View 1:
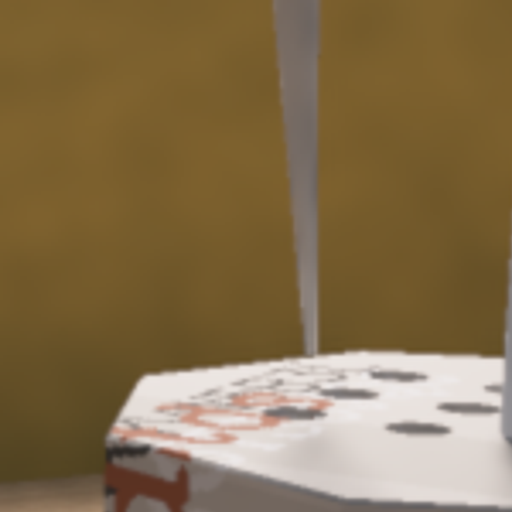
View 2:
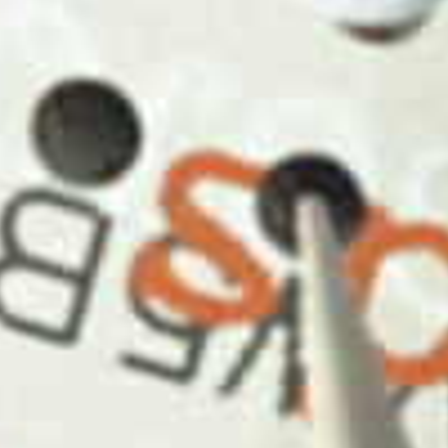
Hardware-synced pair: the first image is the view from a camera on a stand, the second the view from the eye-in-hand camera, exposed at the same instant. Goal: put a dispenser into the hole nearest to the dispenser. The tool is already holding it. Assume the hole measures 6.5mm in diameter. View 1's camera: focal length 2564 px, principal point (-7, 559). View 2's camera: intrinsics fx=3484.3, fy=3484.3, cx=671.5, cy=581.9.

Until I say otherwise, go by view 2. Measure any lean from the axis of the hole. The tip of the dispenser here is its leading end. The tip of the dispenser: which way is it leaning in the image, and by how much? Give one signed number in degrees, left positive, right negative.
9°
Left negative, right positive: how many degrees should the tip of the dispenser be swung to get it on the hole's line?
9°
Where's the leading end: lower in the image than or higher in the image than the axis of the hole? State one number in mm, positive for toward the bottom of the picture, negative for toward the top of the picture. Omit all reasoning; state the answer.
-1.5
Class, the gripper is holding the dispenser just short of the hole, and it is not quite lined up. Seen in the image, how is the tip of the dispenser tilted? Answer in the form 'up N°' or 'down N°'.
up 4°
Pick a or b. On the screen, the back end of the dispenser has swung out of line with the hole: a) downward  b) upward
a
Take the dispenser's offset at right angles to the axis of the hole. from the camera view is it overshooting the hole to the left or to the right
to the right
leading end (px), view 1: (311, 352)
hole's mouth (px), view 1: (294, 413)
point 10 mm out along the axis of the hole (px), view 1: (299, 311)
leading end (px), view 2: (310, 206)
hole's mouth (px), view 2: (310, 207)
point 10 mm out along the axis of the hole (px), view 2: (291, 250)
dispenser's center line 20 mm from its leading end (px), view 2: (336, 328)
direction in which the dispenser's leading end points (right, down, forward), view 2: [-0.16, -0.40, 0.90]
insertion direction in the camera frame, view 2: [0.00, -0.33, 0.94]
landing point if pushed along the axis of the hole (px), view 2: (321, 181)
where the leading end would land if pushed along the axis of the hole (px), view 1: (308, 415)
